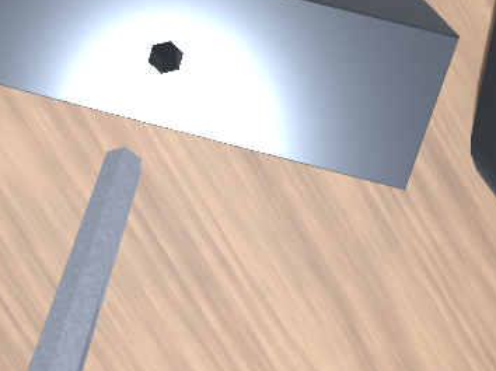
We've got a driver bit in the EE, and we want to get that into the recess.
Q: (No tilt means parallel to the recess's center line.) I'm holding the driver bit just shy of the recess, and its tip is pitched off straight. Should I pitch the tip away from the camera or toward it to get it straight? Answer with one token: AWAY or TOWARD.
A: AWAY
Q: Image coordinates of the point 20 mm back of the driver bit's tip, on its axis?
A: [74, 311]
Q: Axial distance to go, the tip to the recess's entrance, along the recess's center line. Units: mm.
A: 32.4 mm
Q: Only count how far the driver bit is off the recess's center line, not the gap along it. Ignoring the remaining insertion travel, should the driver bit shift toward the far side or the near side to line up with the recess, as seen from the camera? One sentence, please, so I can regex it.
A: It should shift toward the far side.
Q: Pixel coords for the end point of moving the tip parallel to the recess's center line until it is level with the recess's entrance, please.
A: [130, 46]
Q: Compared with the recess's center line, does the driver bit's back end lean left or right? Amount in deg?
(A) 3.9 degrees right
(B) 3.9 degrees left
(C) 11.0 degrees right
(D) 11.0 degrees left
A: D
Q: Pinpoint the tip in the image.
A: [124, 161]
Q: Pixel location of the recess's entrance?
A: [165, 57]
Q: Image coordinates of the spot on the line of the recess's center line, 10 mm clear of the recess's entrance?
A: [167, 87]
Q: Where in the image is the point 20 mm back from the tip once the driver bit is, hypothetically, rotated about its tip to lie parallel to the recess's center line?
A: [117, 284]
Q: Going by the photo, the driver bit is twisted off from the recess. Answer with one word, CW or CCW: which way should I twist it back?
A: CW
